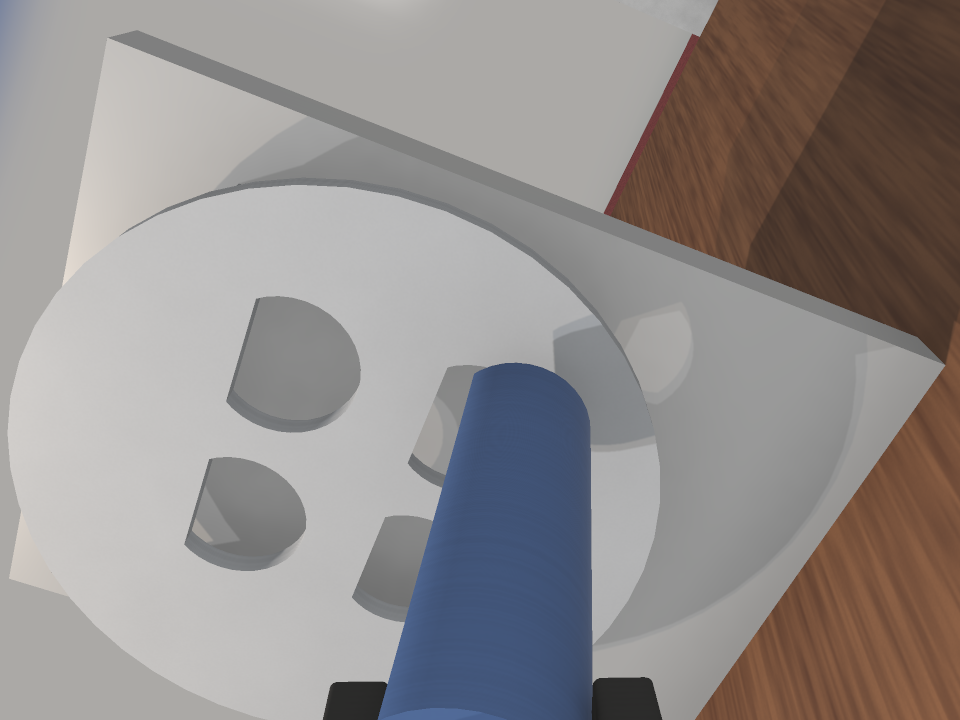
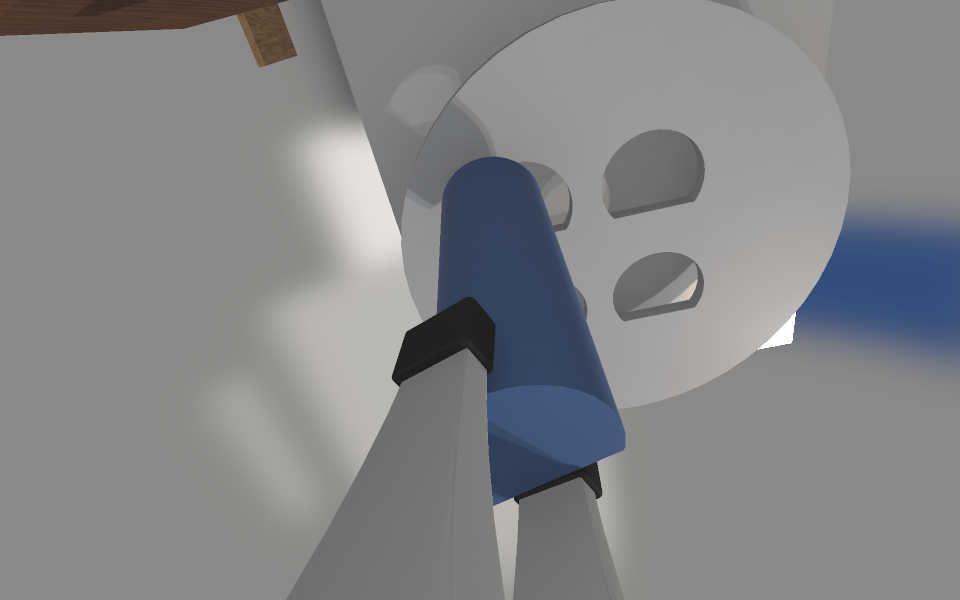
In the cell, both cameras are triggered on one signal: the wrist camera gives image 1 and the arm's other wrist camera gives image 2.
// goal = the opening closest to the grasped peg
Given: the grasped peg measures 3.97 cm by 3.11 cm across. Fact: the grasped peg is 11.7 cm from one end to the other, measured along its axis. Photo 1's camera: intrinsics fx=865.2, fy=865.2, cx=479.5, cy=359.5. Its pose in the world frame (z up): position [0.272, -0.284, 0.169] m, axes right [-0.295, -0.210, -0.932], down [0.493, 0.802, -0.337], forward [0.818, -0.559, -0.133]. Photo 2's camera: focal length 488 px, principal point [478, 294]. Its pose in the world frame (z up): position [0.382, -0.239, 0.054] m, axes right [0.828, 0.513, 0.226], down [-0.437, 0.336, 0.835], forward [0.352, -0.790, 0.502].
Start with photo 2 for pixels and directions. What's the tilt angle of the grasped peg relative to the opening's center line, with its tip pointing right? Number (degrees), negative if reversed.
0
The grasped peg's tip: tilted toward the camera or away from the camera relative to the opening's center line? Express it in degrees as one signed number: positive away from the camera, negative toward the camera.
-5
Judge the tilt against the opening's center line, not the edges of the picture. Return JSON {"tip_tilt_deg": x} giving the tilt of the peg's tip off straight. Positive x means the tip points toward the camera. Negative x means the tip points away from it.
{"tip_tilt_deg": 5}
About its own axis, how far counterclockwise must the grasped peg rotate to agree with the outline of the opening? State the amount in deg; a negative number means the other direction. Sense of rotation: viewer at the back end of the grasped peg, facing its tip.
-22
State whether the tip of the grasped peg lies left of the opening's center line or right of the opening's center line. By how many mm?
left, 12 mm
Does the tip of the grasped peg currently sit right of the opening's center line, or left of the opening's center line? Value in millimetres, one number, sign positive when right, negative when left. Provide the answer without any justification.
-12
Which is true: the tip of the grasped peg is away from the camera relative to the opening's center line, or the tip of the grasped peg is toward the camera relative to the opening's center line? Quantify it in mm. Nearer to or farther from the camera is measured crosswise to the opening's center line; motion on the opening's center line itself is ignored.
toward, 10 mm
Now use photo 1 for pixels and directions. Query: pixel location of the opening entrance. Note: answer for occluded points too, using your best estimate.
[468, 431]
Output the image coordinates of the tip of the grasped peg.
[516, 429]
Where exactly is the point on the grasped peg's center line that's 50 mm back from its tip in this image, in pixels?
[499, 539]
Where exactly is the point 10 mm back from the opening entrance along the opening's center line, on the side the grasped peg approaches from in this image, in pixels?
[467, 449]
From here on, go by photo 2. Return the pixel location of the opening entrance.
[522, 211]
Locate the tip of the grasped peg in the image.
[491, 205]
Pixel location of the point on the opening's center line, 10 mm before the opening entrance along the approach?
[525, 220]
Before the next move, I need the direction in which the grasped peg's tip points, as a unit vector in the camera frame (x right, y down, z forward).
[-0.04, -0.58, 0.81]
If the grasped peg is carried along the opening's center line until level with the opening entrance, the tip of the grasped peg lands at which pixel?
[490, 195]
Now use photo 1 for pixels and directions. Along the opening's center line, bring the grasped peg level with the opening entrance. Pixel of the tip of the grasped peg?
[516, 409]
